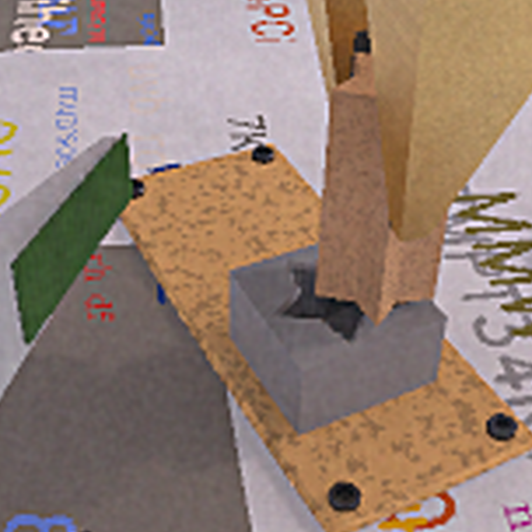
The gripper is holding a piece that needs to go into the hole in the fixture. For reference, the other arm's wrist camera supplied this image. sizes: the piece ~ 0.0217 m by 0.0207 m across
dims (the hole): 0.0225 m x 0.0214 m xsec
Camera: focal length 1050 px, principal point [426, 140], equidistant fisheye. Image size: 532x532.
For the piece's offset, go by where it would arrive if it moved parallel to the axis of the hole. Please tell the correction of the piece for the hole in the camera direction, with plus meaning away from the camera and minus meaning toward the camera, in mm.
-2 mm

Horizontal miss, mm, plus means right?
7 mm

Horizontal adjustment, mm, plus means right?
-7 mm

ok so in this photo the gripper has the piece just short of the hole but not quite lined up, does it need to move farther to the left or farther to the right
farther to the left

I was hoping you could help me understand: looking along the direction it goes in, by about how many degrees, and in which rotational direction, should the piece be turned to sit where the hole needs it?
11° counterclockwise

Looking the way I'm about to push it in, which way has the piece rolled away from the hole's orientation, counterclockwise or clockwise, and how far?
Clockwise, 11°.

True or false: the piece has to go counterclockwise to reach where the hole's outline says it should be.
True.
